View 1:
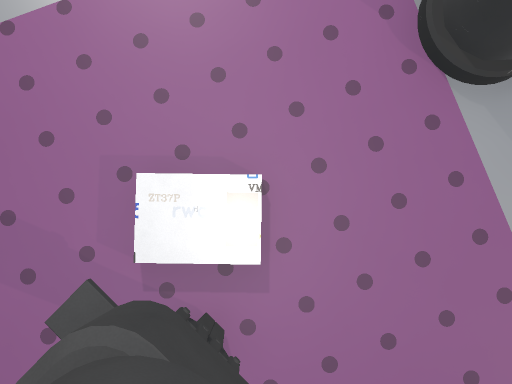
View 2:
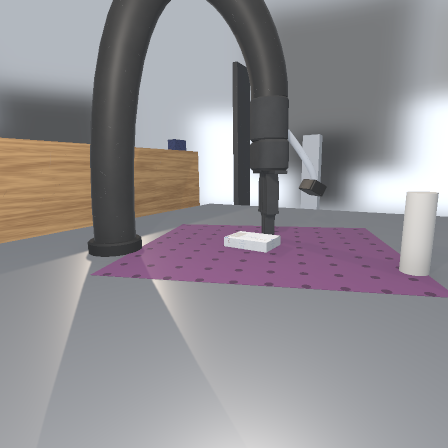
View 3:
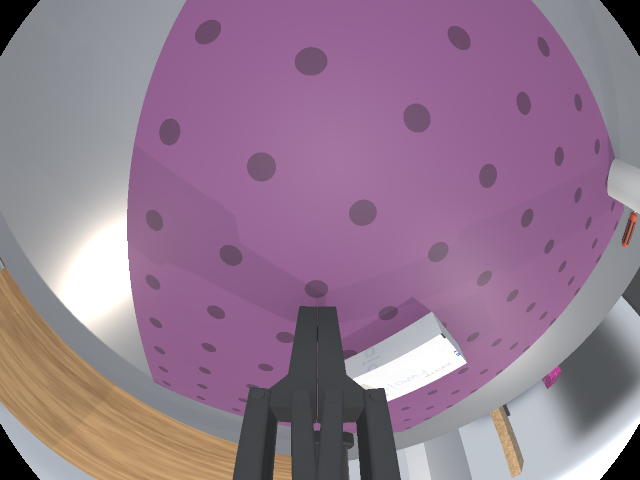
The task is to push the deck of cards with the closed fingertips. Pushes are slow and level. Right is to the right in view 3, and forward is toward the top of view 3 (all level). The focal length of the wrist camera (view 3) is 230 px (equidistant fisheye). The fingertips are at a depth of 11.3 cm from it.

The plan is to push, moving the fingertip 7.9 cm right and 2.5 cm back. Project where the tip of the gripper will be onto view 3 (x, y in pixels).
(441, 337)

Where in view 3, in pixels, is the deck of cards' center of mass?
(398, 369)

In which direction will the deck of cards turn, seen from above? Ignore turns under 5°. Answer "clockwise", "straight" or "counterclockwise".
clockwise

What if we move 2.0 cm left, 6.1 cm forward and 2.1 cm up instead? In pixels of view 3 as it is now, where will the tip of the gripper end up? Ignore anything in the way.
(247, 230)

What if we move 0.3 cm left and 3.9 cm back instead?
(312, 360)

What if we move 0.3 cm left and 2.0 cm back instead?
(313, 342)
